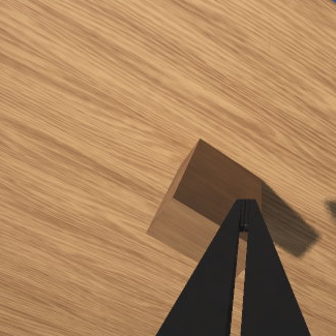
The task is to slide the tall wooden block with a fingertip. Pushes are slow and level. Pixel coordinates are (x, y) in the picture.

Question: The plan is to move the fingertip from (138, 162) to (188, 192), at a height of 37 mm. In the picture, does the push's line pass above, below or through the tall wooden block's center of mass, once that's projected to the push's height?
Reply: Below it

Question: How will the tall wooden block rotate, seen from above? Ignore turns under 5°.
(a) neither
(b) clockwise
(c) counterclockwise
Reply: c
